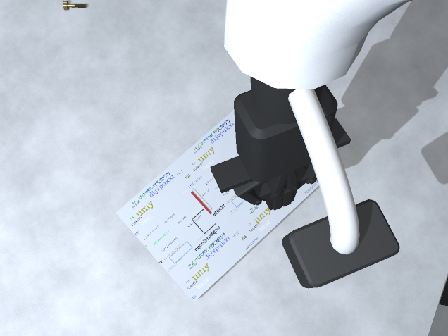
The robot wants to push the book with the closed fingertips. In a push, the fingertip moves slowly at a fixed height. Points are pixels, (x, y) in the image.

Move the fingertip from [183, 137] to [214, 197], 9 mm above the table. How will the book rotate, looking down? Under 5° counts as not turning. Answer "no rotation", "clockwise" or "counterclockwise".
no rotation
